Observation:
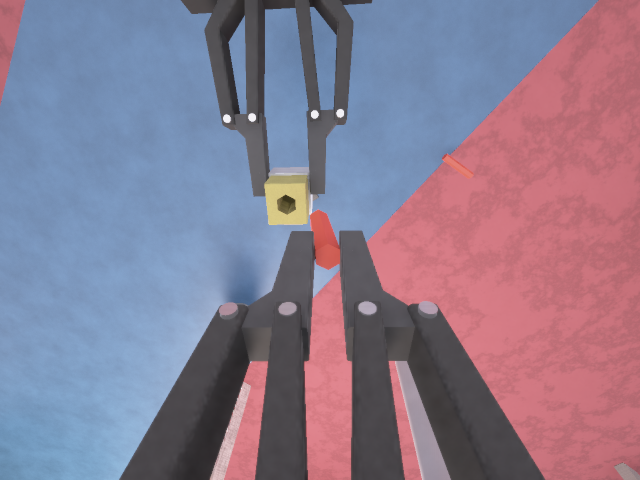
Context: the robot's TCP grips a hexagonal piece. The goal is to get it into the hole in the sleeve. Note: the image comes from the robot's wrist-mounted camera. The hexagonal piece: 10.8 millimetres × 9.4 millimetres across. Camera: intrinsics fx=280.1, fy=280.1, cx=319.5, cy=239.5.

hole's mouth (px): [286, 204]
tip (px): [318, 218]
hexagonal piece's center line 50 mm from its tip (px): [327, 252]
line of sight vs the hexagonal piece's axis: 16 degrees
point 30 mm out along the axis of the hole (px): [278, 223]
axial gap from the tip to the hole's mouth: 12 mm
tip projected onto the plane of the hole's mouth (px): [319, 211]
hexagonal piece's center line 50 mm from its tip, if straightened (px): [316, 263]
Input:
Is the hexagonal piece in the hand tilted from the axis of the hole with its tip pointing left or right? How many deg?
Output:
left, 4 degrees
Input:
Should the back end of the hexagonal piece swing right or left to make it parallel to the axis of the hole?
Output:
left
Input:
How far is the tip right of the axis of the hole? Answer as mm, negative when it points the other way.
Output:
20
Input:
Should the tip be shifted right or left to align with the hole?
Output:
left
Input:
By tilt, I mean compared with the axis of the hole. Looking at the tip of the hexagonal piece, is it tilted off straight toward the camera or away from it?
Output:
Away
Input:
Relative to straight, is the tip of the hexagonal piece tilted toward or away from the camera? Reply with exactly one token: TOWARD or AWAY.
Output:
AWAY
